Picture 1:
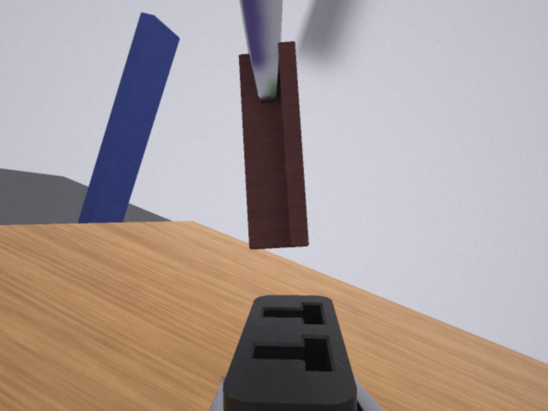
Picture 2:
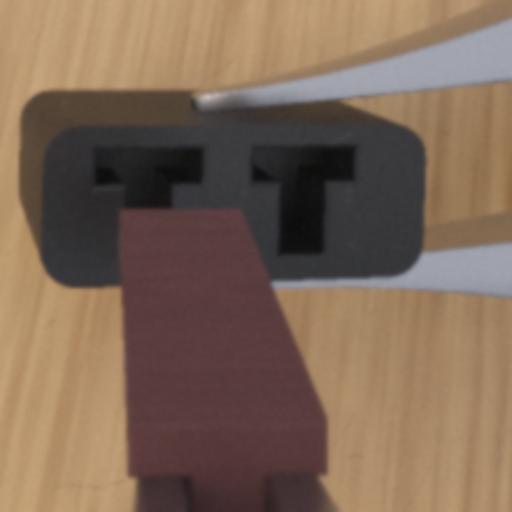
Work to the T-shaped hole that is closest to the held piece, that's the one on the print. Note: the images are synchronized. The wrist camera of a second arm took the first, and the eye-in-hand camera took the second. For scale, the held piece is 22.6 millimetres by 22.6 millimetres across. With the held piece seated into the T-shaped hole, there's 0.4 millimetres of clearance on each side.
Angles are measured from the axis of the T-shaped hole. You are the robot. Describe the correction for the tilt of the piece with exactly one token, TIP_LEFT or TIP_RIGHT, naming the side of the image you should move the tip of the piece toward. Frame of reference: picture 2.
TIP_LEFT
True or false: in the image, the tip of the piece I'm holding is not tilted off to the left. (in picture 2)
True
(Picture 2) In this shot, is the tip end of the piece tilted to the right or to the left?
It's tilted to the right.
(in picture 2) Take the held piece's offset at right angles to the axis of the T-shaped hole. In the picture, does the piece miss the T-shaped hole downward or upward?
It misses downward in the picture.
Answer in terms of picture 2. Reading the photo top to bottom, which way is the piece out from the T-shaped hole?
Toward the bottom
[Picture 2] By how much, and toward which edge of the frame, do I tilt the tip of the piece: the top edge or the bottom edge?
3.1° toward the bottom edge
